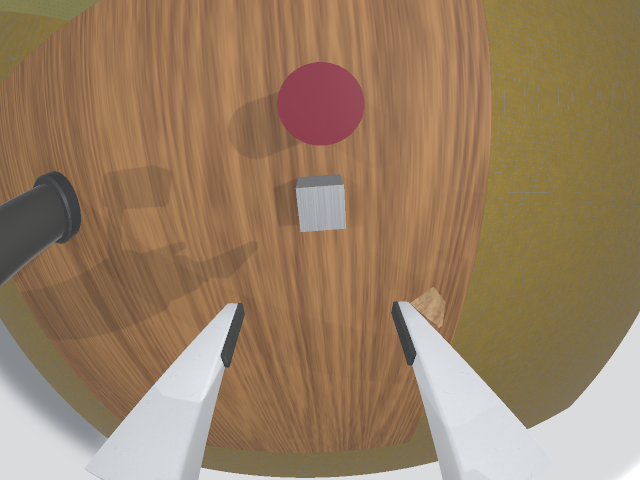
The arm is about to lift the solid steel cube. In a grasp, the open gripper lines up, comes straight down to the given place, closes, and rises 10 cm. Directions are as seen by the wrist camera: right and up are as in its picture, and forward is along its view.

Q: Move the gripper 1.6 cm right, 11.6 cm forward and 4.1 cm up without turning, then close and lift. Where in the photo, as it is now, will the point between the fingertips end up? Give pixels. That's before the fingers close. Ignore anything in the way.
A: (338, 224)

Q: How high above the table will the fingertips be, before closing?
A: 2.0 cm

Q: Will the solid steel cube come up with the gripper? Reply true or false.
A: false

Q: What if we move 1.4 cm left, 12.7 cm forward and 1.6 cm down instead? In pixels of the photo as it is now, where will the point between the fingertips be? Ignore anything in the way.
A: (302, 290)

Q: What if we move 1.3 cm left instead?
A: (285, 308)

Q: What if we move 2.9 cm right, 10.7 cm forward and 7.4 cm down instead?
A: (353, 359)
